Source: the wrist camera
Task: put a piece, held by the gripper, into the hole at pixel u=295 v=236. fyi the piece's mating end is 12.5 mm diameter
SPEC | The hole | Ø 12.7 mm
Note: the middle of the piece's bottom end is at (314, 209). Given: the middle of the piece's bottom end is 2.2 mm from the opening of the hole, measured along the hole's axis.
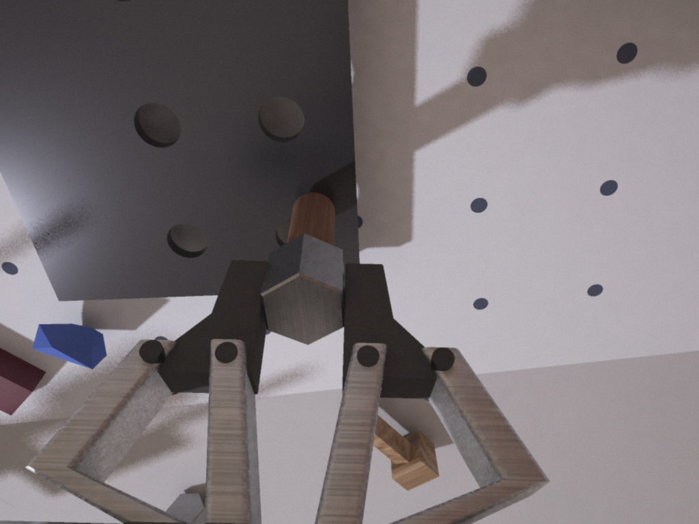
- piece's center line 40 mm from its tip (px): (306, 288)
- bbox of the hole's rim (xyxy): [275, 219, 315, 253]
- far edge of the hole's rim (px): (293, 253)
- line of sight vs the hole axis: 31°
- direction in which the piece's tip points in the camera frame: [-0.01, -0.55, 0.83]
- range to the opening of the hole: 16.2 cm
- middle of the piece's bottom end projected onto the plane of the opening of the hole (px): (314, 205)
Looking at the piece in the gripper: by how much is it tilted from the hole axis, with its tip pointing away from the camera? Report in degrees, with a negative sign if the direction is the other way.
0
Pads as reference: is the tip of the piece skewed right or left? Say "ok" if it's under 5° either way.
ok
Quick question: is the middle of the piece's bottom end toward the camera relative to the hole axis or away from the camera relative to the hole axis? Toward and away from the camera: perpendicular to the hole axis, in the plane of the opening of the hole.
toward
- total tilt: 1°
